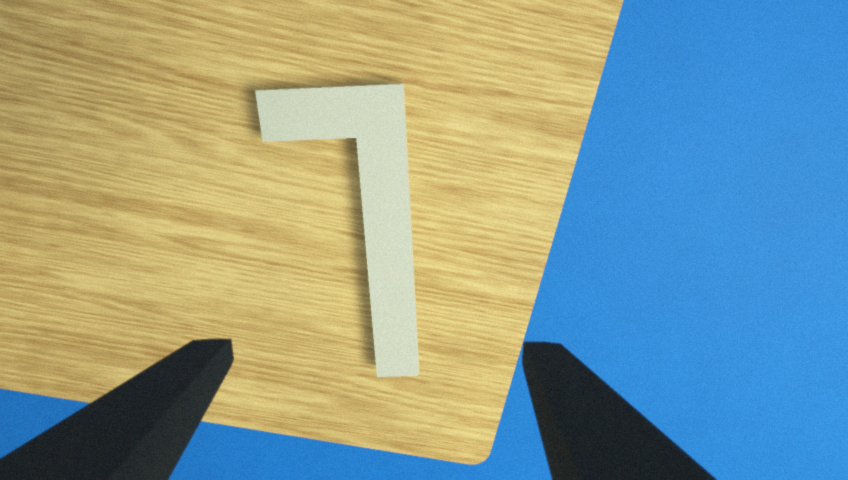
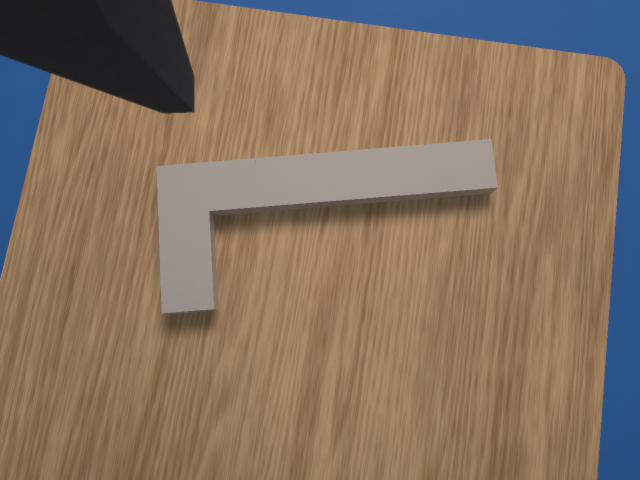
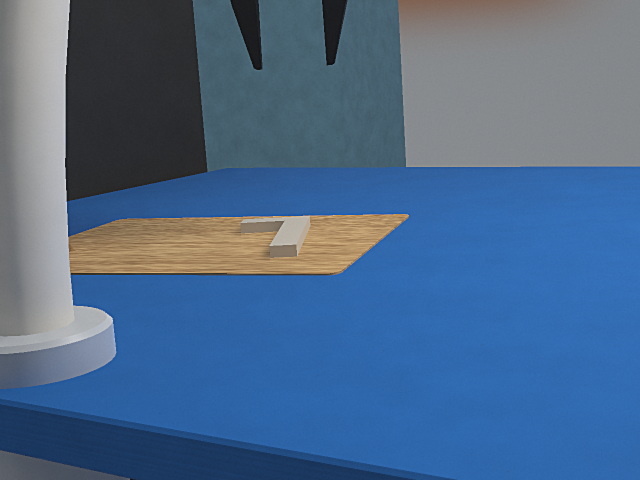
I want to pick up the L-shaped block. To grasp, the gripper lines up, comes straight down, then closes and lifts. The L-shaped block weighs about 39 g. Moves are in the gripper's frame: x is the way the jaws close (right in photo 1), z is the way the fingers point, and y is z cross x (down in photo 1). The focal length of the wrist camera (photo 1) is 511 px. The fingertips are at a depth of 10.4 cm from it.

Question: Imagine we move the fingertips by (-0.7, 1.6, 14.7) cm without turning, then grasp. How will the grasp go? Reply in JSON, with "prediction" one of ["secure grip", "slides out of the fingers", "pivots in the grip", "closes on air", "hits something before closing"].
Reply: {"prediction": "secure grip"}

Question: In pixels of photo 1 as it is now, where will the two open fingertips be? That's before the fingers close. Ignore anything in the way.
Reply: (331, 216) and (453, 217)

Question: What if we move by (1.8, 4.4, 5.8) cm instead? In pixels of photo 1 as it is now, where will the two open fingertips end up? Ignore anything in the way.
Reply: (364, 373) and (538, 374)

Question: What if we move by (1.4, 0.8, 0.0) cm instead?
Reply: (302, 381) and (585, 383)

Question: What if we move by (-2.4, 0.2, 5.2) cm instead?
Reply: (215, 263) and (410, 265)

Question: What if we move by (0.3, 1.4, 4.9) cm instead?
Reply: (305, 302) and (499, 304)

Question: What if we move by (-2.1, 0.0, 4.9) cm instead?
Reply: (221, 259) and (421, 261)

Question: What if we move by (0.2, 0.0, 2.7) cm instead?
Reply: (278, 291) and (510, 293)

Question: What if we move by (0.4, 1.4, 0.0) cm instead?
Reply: (259, 405) and (537, 407)

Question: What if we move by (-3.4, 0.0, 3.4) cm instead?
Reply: (151, 280) and (372, 282)
